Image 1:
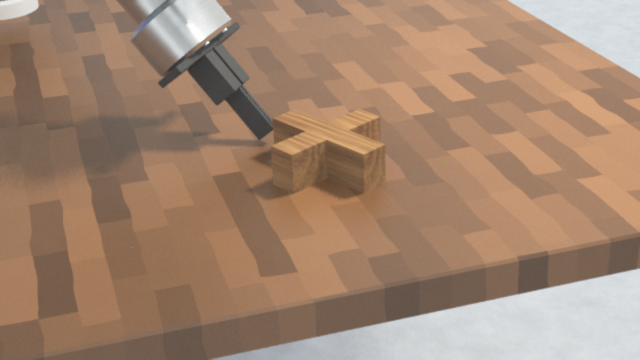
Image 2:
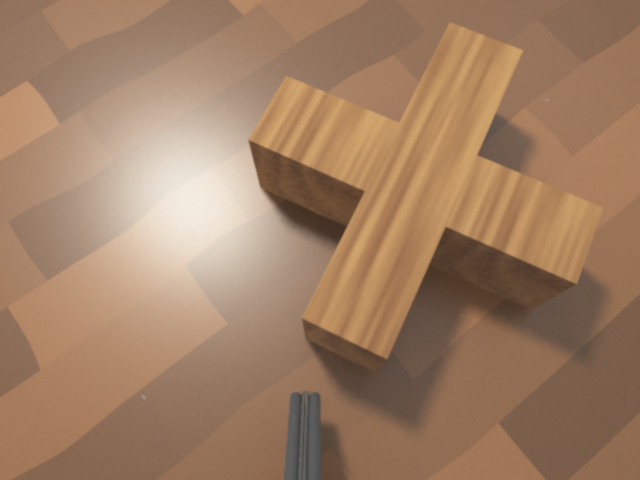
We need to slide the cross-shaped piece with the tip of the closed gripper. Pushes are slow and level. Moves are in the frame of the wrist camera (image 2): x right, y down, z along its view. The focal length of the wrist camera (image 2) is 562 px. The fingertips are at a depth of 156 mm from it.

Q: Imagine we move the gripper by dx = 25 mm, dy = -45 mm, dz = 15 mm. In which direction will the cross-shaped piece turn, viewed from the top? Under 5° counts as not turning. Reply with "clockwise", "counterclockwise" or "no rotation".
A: no rotation
